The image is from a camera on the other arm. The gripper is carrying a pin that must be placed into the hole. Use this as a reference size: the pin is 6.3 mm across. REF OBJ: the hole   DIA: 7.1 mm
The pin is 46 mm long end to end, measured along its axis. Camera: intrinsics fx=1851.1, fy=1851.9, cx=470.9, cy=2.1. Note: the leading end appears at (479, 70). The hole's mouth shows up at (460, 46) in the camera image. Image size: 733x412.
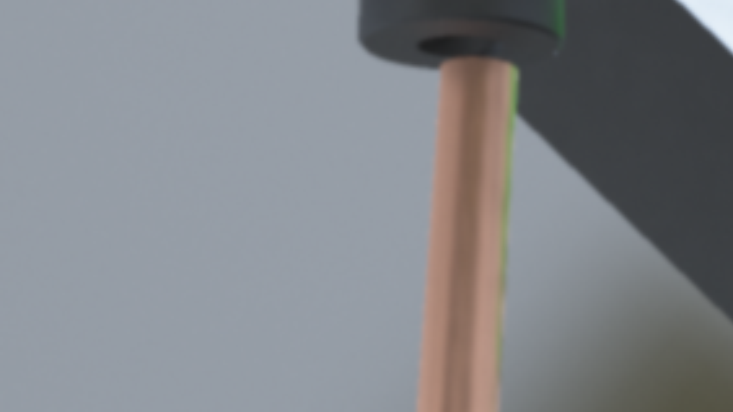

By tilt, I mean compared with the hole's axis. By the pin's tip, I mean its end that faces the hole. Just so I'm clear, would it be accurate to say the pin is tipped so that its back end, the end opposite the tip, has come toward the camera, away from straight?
Yes
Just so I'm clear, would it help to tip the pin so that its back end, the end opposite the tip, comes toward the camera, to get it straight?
No
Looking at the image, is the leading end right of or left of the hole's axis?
right
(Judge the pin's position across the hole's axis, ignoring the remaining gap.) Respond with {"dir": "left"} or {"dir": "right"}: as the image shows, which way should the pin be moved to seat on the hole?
{"dir": "left"}
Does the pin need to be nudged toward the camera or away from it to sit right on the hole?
Toward it
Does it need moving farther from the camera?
No.
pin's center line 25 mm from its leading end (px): (459, 380)
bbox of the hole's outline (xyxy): [416, 34, 504, 58]
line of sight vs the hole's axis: 75 deg
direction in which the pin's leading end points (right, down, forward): [0.06, -0.93, 0.35]
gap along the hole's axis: 1.4 mm
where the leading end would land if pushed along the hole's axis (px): (479, 53)
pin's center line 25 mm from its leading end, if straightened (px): (474, 383)
